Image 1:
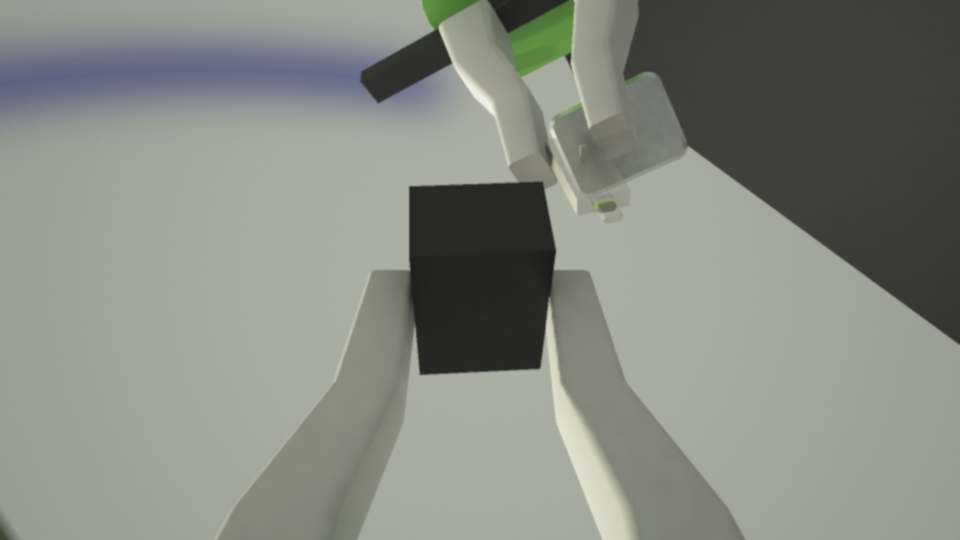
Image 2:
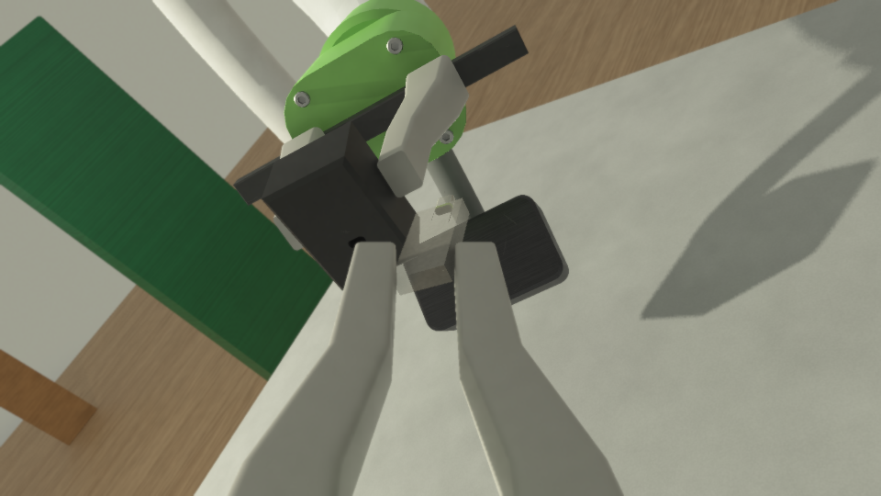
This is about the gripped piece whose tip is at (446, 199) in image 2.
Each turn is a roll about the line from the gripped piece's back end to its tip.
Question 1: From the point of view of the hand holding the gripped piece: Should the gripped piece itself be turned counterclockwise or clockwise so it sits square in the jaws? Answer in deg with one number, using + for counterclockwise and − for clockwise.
-24.9
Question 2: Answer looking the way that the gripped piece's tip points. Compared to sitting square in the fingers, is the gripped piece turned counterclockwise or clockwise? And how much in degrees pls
24.9° counterclockwise
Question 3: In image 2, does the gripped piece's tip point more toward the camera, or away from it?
Away
